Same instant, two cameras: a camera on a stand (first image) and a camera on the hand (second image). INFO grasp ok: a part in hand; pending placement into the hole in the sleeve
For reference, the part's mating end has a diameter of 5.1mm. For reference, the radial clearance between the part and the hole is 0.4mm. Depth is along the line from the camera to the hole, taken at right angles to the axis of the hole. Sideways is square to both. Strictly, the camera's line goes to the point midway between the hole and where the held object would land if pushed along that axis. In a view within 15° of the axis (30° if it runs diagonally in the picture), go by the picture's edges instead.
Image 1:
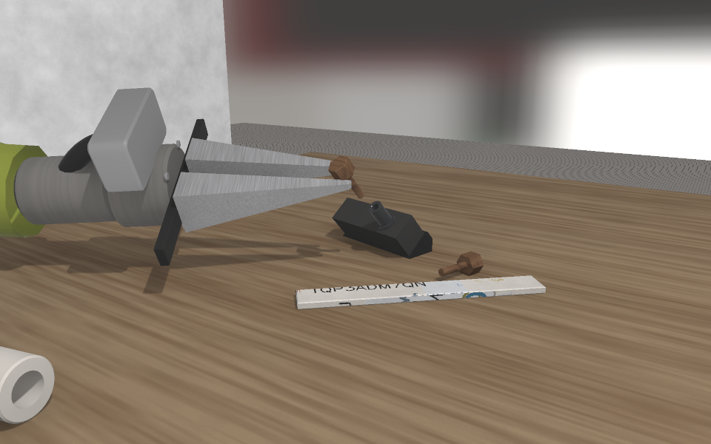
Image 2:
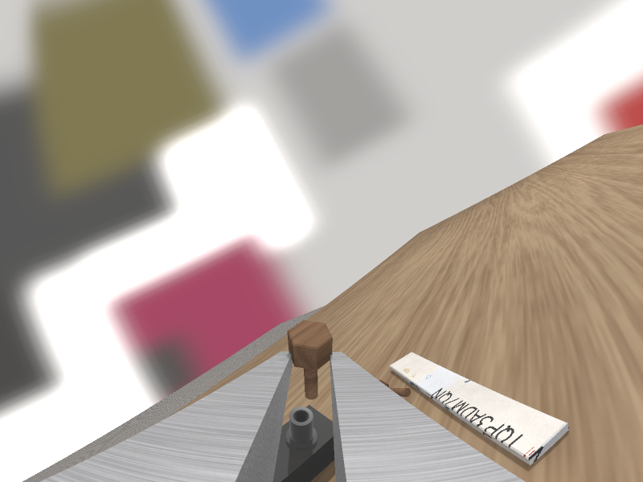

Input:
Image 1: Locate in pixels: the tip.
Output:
[361, 196]

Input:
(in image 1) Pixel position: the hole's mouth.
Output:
[374, 206]

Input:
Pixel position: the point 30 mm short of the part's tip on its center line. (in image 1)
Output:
[339, 166]

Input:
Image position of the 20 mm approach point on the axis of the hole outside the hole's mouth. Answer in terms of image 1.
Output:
[361, 188]

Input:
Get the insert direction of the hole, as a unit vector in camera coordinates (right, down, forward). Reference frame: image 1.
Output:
[0.49, 0.61, 0.62]

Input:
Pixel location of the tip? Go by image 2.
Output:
[311, 394]

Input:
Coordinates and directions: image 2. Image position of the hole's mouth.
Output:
[301, 416]

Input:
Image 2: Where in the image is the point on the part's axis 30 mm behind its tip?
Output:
[309, 339]

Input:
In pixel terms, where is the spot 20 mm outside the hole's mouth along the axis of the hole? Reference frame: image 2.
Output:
[300, 387]

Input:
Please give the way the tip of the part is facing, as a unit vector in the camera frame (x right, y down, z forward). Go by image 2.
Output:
[0.00, 0.90, 0.44]

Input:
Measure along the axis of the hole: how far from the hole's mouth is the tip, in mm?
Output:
17.6 mm

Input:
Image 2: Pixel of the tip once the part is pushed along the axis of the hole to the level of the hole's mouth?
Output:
[311, 419]

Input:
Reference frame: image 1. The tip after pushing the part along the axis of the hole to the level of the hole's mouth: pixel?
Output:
[373, 211]

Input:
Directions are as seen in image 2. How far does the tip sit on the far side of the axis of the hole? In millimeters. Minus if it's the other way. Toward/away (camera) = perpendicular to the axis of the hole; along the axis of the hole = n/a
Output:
-1.8

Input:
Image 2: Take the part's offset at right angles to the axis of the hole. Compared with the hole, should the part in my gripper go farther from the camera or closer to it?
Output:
It should go farther from the camera.

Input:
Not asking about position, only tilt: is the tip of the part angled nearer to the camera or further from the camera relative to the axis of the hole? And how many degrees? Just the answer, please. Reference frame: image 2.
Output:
Nearer, 0.2°

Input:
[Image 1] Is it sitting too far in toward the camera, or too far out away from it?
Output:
Too far in toward the camera

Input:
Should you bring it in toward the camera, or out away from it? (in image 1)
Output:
Out away from it
